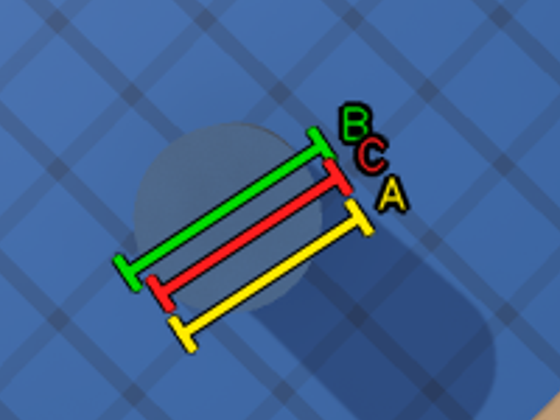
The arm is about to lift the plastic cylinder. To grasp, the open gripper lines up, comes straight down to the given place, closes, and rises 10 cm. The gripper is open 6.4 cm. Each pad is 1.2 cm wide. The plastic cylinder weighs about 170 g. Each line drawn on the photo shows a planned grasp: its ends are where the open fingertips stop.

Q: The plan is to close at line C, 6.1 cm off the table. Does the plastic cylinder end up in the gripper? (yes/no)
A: yes
